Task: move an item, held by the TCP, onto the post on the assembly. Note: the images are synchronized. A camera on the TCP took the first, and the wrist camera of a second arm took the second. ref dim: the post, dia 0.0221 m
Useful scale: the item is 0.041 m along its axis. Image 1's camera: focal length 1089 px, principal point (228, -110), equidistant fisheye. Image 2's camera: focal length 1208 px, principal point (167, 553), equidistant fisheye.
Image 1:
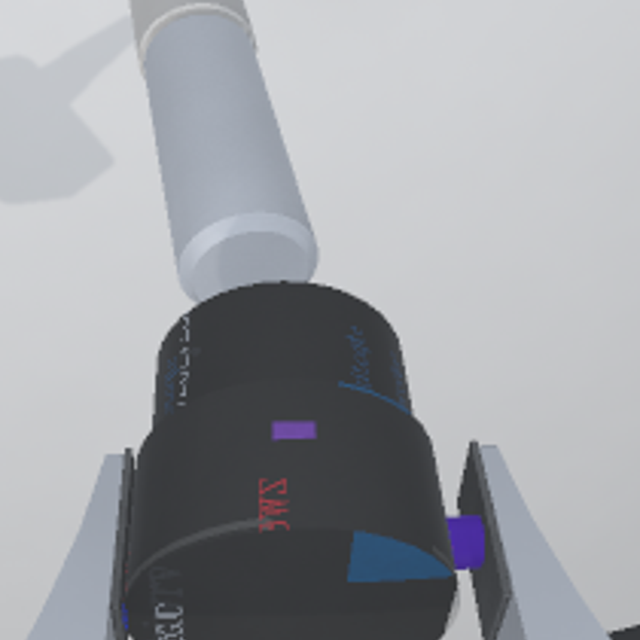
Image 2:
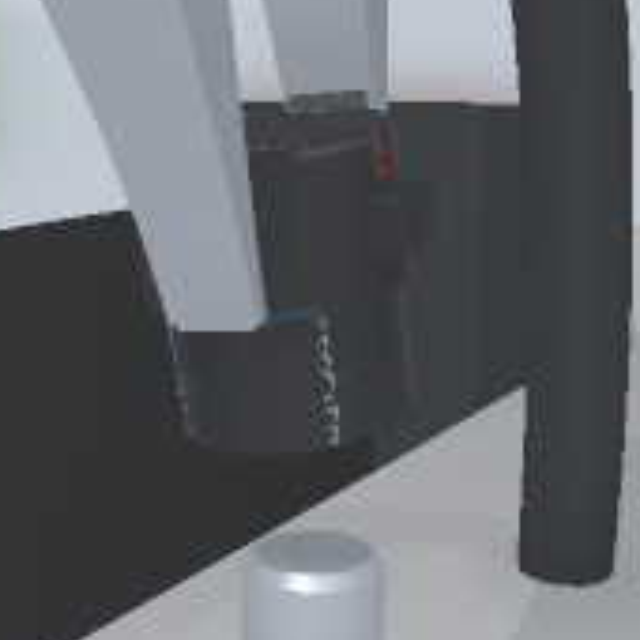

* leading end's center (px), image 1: (279, 369)
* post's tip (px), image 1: (250, 274)
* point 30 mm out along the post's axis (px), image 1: (288, 426)
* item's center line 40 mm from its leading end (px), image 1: (292, 614)
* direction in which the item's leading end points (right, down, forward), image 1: [0.00, -0.35, 0.94]
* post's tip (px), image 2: (313, 551)
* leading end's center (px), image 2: (298, 408)
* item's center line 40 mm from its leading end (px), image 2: (258, 137)
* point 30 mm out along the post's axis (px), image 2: (313, 355)
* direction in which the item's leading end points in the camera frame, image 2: [0.17, 0.88, 0.45]
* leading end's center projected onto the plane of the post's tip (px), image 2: (299, 548)
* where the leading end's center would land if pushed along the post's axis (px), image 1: (252, 262)
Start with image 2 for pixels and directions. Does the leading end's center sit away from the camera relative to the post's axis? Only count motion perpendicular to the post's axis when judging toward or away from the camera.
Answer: yes
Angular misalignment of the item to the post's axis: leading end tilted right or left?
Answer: right
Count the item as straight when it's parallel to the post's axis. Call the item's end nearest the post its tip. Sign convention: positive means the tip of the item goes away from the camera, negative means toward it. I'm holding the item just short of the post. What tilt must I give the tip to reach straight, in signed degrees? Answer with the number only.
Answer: -6
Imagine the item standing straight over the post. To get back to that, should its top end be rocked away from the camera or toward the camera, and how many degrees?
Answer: Away from the camera, 6 degrees.
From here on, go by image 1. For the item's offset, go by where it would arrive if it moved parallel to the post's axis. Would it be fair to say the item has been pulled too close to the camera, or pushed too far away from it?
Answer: pulled
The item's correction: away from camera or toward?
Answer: Away from the camera.
